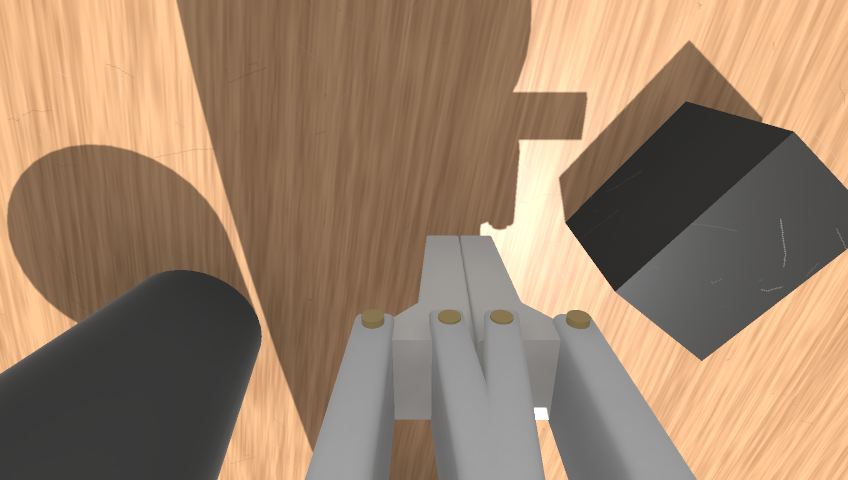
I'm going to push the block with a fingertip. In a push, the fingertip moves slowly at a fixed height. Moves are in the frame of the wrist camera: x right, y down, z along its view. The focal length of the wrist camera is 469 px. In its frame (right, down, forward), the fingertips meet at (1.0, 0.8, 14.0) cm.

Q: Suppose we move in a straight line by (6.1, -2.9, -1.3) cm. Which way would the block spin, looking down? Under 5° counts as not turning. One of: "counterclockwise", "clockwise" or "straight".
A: clockwise

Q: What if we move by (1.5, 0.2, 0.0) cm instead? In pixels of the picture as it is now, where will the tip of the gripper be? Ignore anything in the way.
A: (508, 274)
